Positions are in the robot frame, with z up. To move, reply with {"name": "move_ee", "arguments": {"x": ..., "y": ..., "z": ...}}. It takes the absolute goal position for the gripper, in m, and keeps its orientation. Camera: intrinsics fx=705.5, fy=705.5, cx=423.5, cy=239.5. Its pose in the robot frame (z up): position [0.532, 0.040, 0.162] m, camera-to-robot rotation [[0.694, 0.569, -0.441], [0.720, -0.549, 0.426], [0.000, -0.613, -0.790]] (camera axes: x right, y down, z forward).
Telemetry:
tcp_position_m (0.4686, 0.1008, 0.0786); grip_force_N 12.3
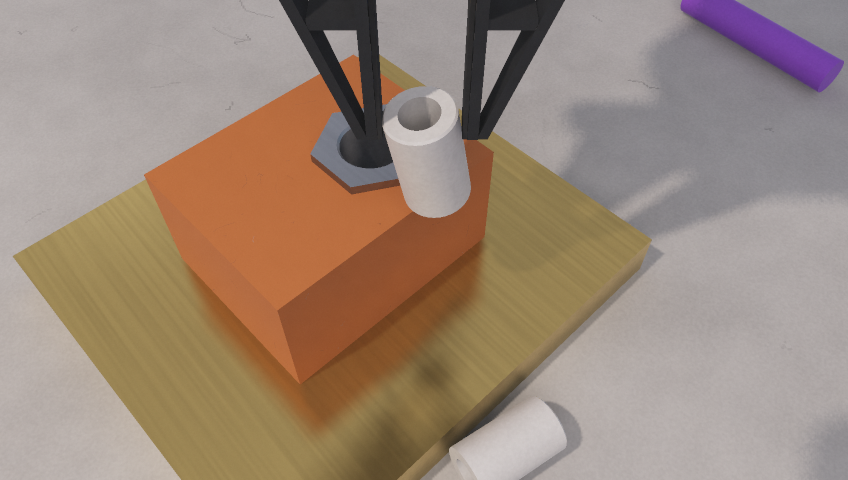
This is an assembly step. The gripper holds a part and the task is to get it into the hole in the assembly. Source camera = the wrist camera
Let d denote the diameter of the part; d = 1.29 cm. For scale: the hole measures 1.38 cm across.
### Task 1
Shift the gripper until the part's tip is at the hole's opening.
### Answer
{"name": "move_ee", "arguments": {"x": 0.4454, "y": 0.1041, "z": 0.0722}}
